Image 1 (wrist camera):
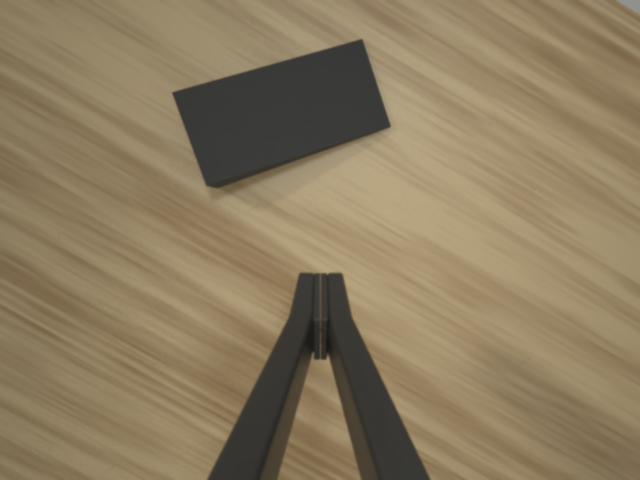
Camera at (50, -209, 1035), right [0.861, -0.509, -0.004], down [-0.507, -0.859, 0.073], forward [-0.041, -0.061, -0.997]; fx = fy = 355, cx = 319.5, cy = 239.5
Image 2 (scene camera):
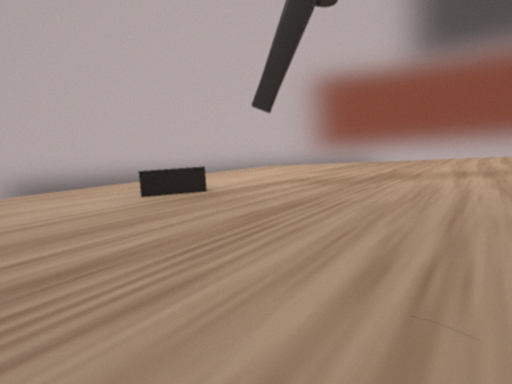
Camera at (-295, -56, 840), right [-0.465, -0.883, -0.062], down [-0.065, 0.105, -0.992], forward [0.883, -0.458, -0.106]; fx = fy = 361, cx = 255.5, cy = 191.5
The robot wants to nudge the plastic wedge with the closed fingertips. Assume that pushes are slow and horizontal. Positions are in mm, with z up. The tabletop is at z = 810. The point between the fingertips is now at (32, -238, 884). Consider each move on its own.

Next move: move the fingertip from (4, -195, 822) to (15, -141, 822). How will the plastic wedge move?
It slides, and turns clockwise by about 25° (seen from above).

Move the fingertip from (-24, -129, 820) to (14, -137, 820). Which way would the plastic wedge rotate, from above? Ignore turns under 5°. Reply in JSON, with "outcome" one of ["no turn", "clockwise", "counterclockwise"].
{"outcome": "no turn"}

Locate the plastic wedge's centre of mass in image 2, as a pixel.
(171, 182)

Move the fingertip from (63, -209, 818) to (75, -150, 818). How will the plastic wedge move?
It slides, and turns counterclockwise by about 30° (seen from above).

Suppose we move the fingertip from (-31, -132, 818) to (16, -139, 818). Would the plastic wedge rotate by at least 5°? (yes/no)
no

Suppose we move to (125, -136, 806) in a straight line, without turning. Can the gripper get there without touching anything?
No.
